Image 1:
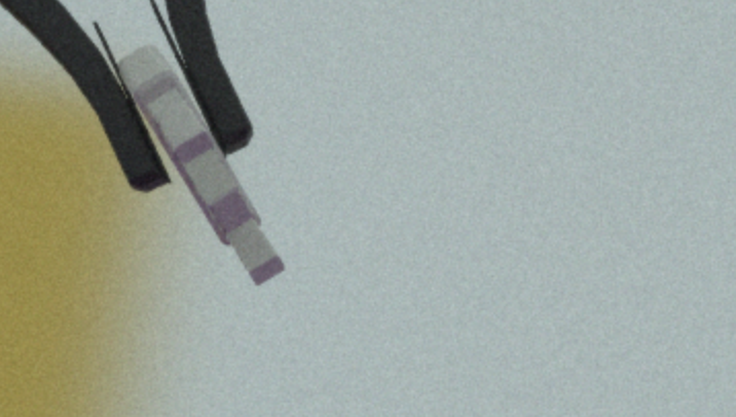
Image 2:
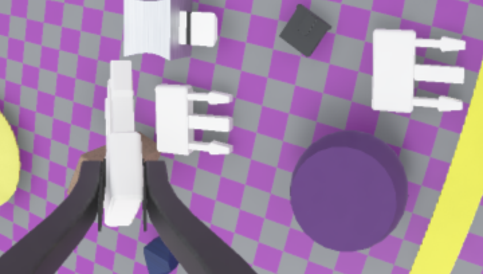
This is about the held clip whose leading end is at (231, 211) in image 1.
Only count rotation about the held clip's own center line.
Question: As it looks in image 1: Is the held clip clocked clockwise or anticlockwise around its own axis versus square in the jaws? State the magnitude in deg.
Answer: 6 degrees anticlockwise
